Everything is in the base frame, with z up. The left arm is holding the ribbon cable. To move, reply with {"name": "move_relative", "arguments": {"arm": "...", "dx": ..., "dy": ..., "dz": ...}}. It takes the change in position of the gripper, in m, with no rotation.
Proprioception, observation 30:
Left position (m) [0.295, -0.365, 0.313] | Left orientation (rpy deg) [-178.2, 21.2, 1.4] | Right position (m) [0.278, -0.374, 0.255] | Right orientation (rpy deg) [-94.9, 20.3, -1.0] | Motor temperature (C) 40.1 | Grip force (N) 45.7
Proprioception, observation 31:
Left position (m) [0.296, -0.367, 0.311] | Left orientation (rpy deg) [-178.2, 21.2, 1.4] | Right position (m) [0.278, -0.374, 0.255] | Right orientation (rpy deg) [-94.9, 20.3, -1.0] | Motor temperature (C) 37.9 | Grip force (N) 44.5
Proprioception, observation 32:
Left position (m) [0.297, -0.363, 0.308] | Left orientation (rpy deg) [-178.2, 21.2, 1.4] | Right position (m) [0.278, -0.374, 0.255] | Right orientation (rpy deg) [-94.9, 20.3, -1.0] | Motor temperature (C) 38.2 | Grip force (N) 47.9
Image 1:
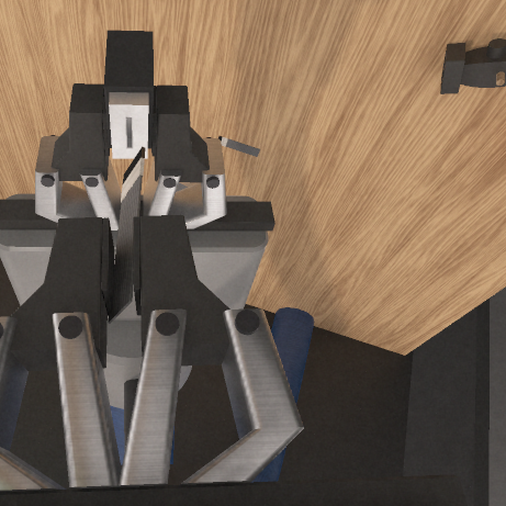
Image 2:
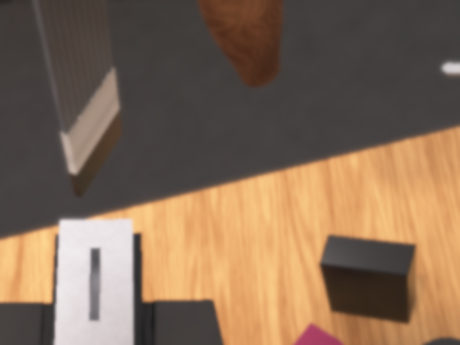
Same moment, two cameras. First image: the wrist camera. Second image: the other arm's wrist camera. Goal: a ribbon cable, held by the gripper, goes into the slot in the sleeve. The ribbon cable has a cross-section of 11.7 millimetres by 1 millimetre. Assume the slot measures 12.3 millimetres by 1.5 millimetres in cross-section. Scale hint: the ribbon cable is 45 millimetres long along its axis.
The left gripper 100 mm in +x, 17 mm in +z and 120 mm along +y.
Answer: {"name": "move_relative", "arguments": {"arm": "left", "dx": 0.100, "dy": 0.120, "dz": 0.017}}
